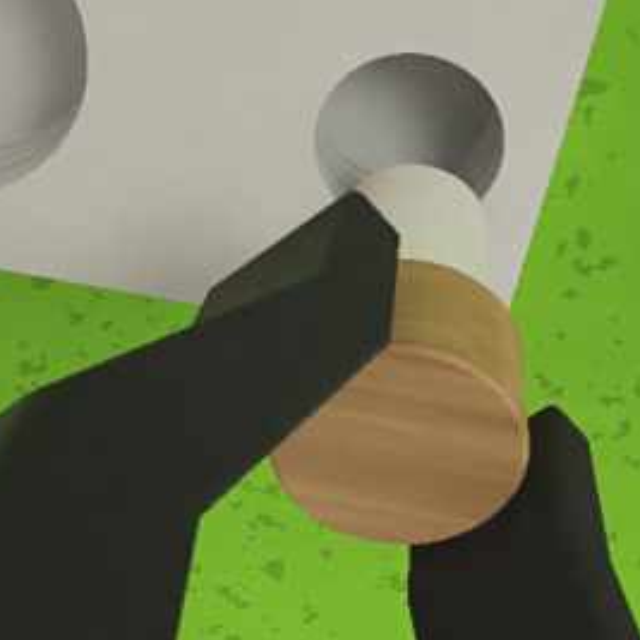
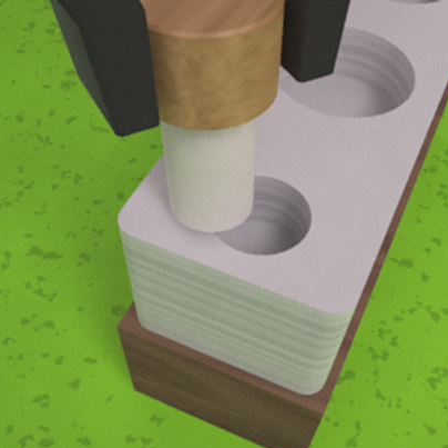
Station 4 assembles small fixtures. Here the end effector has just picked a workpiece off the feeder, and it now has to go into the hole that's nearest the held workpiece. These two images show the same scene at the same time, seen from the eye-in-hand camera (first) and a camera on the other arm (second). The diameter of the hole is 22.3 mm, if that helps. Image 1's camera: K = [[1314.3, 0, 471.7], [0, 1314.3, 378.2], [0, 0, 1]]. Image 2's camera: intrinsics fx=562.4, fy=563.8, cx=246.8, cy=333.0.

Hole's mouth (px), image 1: (409, 145)
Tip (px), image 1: (413, 229)
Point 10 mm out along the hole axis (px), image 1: (412, 182)
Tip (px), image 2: (211, 202)
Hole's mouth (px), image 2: (259, 213)
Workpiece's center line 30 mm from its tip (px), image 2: (205, 65)
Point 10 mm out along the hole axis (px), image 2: (263, 178)
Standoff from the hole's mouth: 0.0012 m
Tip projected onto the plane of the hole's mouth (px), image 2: (211, 206)
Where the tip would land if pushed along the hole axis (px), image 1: (413, 224)

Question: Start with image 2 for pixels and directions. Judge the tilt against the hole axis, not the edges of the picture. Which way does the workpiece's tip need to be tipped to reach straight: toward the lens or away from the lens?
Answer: Away from the lens, by 4.3°.

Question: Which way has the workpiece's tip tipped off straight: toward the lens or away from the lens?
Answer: Toward the lens, by 4.3°.

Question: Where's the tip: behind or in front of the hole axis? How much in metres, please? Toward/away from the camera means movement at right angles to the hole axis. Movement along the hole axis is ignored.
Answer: Behind, 0.0012 m

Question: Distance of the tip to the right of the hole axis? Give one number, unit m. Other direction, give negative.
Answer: -0.0103

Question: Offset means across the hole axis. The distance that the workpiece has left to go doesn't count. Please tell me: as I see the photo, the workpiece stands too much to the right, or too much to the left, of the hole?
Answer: Too much to the left
